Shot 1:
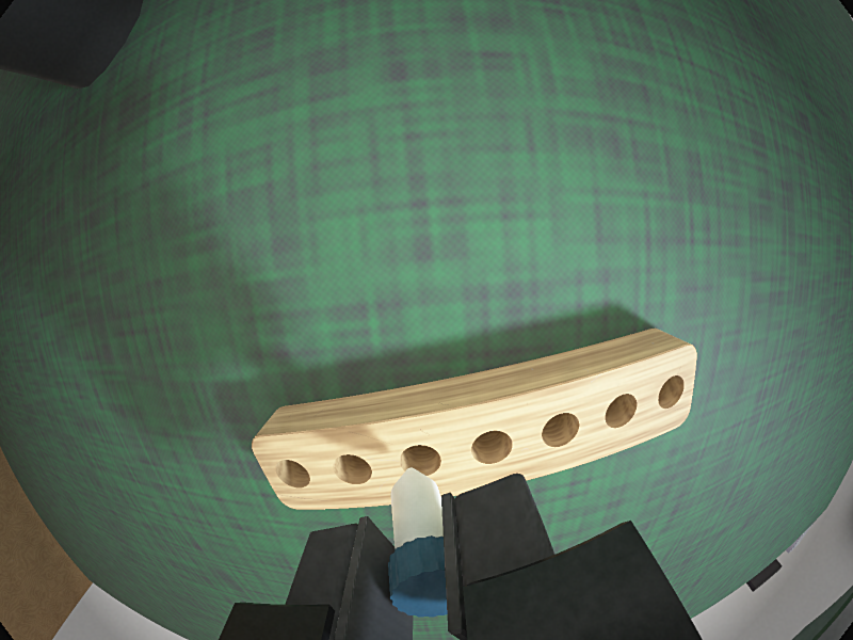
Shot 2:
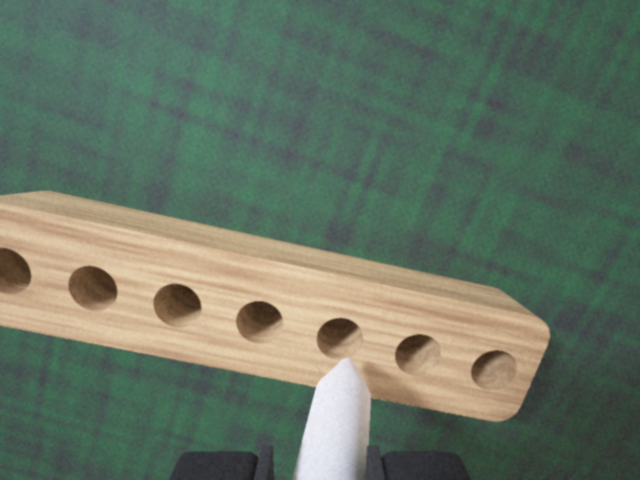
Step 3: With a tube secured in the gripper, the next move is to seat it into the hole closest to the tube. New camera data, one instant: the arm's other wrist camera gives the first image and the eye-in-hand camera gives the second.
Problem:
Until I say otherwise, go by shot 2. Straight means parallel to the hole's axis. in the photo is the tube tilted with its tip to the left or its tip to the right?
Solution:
right

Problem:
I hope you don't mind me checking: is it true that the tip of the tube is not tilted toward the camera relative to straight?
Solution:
No

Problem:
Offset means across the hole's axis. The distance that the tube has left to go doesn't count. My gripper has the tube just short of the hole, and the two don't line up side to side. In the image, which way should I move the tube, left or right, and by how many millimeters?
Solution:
Left, 1 mm

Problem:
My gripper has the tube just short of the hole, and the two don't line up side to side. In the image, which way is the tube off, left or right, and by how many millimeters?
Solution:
Right, 1 mm

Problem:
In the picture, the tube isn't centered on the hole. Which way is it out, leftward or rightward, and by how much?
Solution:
Rightward, 1 mm

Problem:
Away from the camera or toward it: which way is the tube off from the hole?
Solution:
away

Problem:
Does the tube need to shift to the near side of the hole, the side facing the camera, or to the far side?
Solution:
near

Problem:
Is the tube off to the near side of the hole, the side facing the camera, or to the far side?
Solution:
far
